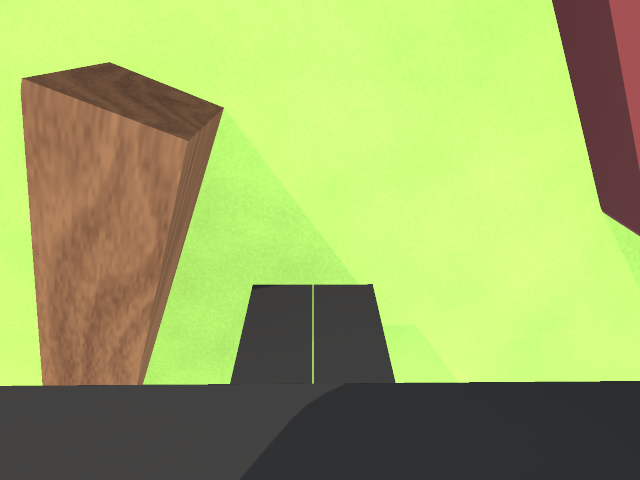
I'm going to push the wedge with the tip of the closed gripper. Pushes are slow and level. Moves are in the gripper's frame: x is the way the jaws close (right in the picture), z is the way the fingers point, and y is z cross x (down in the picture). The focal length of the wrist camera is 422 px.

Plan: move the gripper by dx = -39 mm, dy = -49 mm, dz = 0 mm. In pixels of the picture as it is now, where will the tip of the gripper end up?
[98, 84]

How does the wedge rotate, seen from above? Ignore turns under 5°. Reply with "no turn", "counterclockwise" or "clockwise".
counterclockwise
